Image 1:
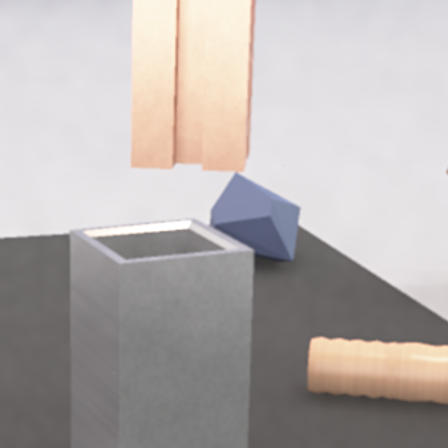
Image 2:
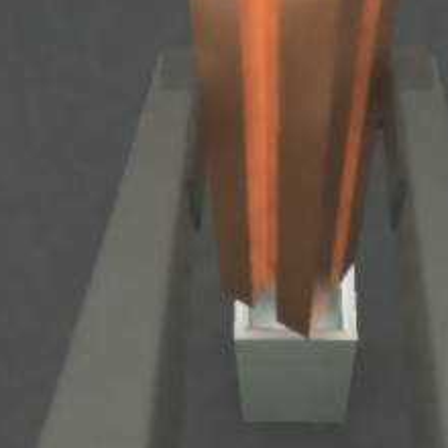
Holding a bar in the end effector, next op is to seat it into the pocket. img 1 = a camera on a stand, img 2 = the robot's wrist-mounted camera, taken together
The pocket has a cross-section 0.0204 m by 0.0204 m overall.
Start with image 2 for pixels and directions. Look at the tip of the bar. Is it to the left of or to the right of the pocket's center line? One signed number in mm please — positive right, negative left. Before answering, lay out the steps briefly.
Leading end at (289, 274), pocket at (295, 283)
Gap along the axis ≈ 14.8 mm
Pushed straight in, it lands at (289, 307)
Its miss has a component of 5.9 px left
Scale that way ≈ 4.58 px/mm
Offset = 5.9 / 4.58 = 1.3 mm
=> -1.3

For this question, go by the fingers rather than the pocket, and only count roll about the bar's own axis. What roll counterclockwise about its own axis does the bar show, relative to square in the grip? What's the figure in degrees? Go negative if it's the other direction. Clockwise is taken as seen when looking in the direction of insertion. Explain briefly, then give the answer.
Across its leading end, its midline runs from (247, 252) to (333, 297)
Square in the fingers, that would run from (240, 274) to (338, 275)
So it's rolled about 29° clockwise
=> -29

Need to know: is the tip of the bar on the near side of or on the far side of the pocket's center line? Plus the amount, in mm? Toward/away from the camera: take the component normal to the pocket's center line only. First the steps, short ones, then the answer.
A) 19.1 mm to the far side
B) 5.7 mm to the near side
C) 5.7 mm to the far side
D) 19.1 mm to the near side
Image 2: leading end at (289, 274), pocket at (295, 283)
Image 1: leading end at (192, 159), pocket at (159, 239)
Let g be the gap along the axis, d the offset away from image 2's camera, and s the offset to the right in image 2
s ≈ -1.3 mm
In image 2 it looks 1.6 mm out along the axis: 0.45 g + 0.89 d + 0.01 s = 1.6
In image 1 it looks 14.6 mm out along the axis: 0.97 g - 0.09 d + 0.23 s = 14.6
Solving: g = 14.8 mm, d = -5.7 mm
=> B

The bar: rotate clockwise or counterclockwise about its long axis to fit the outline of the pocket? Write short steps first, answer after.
Across its leading end, its midline runs from (247, 252) to (333, 297)
Matched to the pocket, that would run from (240, 274) to (338, 275)
So it's rolled about 29° clockwise
=> counterclockwise

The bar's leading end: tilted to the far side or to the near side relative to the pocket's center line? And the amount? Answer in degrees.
far side, 1°
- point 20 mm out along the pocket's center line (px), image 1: (160, 132)
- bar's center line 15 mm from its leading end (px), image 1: (194, 77)
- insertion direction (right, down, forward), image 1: [0.00, 0.95, 0.31]
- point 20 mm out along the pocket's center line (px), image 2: (296, 237)
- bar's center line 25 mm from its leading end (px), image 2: (291, 211)
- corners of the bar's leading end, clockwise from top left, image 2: (271, 216), (355, 258), (309, 339), (221, 291)
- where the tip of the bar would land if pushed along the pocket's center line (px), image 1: (190, 238)
